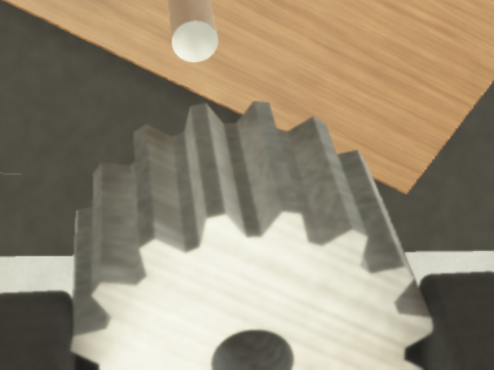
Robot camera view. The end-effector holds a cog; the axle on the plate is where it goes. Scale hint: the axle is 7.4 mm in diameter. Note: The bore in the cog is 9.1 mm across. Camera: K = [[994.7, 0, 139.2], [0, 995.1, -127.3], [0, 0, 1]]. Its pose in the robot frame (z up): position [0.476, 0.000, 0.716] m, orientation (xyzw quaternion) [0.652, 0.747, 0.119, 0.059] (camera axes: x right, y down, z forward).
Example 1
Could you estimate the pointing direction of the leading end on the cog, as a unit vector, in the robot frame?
[-0.09, 0.02, -1.00]
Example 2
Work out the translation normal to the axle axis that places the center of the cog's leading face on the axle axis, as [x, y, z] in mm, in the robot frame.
[-7.0, -3.0, 0.5]
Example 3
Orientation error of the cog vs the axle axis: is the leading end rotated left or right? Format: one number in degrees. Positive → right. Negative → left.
-0.8
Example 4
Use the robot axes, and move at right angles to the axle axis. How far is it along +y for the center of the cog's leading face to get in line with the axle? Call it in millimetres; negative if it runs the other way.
-3.0
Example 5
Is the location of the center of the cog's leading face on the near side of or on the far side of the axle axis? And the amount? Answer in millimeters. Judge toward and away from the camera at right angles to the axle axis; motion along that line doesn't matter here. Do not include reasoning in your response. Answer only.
Far side, 7.5 mm
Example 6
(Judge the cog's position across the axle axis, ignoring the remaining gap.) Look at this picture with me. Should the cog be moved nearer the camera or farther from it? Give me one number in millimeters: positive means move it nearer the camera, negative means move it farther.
+7.5 mm
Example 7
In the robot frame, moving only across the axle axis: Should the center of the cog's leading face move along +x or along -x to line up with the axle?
-x
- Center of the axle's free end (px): (195, 41)
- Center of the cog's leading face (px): (229, 233)
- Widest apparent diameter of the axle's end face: 46 px
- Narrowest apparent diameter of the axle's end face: 41 px
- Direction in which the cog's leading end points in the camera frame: [-0.04, -0.34, 0.94]
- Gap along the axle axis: 36.7 mm
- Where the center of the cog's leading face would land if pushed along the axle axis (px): (205, 81)
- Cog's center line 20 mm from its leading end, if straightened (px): (249, 357)
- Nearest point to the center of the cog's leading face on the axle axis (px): (216, 185)
